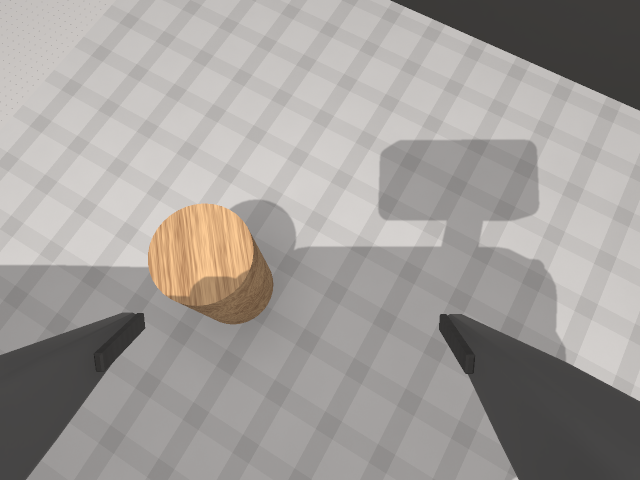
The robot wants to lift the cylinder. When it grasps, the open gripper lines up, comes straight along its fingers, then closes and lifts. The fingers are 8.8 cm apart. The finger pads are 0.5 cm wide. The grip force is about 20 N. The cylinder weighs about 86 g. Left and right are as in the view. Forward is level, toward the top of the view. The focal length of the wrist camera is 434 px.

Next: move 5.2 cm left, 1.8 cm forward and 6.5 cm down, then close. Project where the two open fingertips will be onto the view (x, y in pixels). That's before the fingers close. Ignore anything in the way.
(93, 296) and (285, 297)

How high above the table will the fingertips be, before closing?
7.3 cm

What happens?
It slips out as the fingers close.
